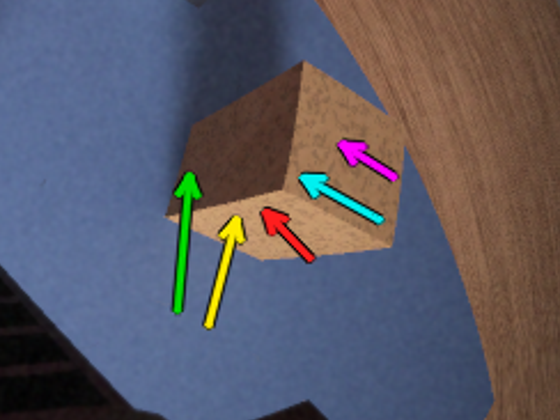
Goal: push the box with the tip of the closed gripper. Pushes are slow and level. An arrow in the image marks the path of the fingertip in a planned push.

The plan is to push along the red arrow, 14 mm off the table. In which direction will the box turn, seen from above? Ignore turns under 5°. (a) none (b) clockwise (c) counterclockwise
a
